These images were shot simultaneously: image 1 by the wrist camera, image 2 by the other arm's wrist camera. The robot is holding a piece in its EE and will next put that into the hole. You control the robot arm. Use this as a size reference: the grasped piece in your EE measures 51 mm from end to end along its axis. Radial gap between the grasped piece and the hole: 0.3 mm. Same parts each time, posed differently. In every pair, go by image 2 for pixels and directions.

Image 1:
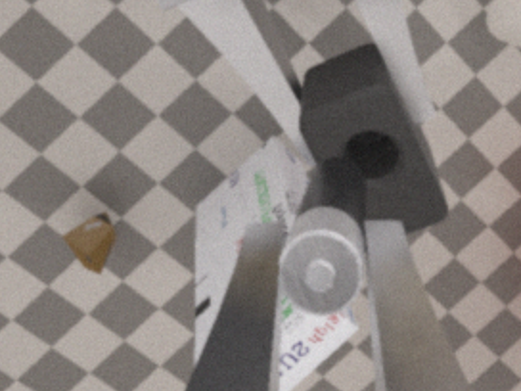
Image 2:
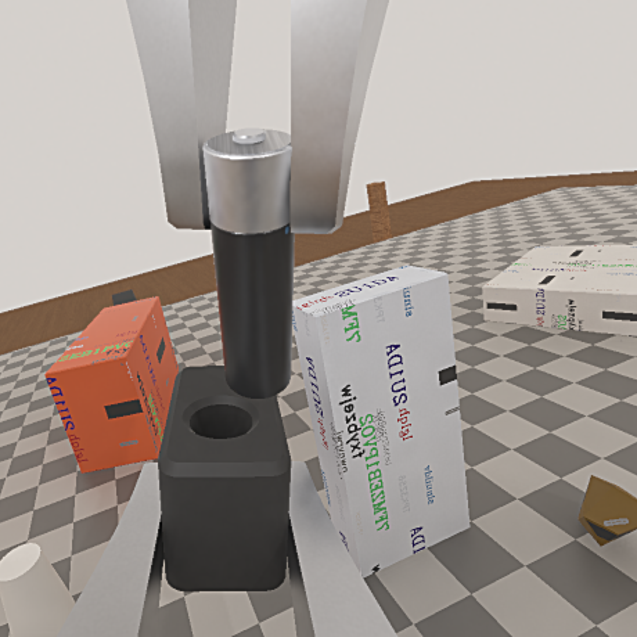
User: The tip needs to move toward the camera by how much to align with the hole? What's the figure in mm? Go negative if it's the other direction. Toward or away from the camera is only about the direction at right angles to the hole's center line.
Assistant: -3.3

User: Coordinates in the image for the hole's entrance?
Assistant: (221, 415)

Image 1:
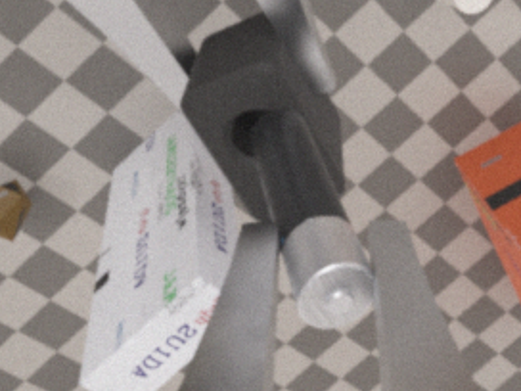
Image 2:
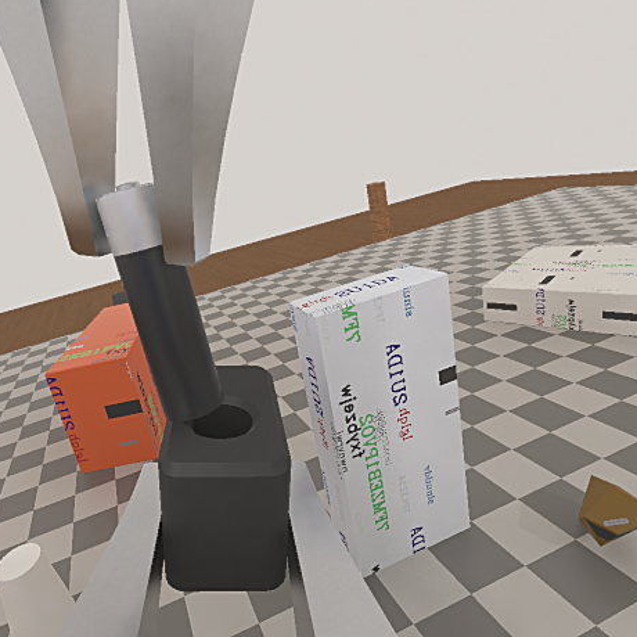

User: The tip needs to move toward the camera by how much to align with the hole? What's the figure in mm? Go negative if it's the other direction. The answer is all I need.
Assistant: -0.6

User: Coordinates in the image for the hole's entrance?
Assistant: (221, 415)
